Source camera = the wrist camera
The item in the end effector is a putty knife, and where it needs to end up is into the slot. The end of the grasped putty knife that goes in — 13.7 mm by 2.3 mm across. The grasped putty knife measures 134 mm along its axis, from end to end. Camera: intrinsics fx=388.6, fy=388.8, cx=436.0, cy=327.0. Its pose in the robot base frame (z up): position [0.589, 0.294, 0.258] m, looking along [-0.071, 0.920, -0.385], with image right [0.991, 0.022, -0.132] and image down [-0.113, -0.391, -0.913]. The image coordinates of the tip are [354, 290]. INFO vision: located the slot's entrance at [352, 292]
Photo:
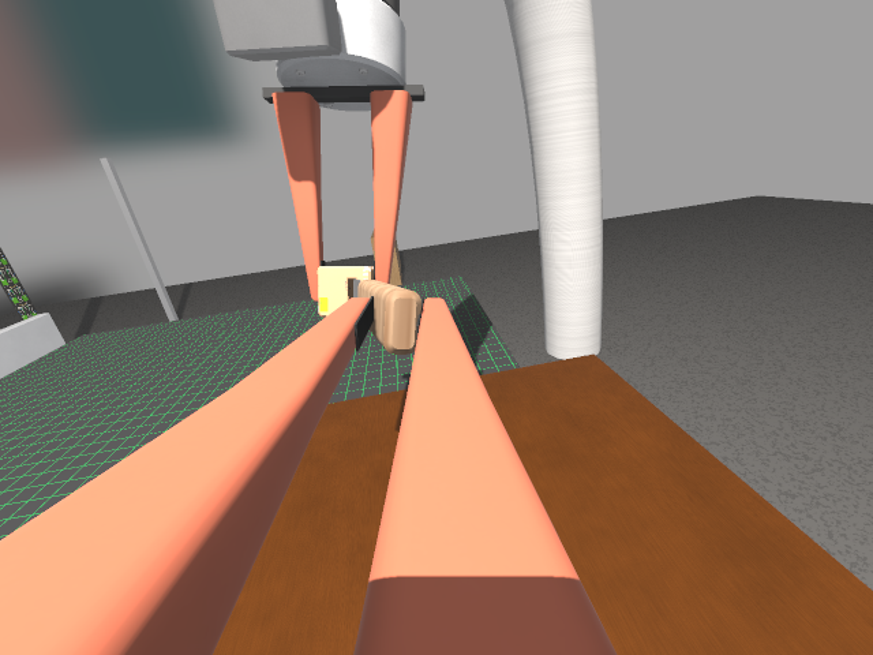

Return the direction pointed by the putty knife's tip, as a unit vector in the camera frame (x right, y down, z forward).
[-0.30, -0.16, 0.94]
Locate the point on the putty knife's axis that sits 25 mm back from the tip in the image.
[359, 293]
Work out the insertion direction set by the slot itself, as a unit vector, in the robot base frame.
[0.00, 0.96, -0.27]
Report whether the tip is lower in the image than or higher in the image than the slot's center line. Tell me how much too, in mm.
Higher, 1 mm
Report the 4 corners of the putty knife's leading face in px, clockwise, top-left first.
[353, 280], [355, 280], [354, 299], [352, 299]
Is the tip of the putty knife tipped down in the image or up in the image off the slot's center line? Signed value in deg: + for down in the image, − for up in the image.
-5
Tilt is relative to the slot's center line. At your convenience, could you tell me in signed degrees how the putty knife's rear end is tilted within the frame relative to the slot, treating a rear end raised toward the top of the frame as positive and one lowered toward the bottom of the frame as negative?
-5°
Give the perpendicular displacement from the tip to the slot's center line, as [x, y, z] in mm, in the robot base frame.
[-2.0, -0.3, -1.2]
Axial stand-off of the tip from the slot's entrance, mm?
Can't tell exactly from this far: probably 0 to 10 mm. A closer look would settle it.
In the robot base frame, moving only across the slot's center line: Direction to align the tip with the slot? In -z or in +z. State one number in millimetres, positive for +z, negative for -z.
-1
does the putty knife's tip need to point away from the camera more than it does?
no
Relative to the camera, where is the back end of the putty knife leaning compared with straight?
Toward the camera
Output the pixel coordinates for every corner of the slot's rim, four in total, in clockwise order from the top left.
[347, 278], [355, 278], [356, 306], [348, 306]
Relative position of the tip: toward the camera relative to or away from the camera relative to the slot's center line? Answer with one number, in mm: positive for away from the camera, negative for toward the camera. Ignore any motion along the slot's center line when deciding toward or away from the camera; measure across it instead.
-2
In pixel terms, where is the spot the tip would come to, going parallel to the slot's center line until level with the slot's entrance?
[354, 289]
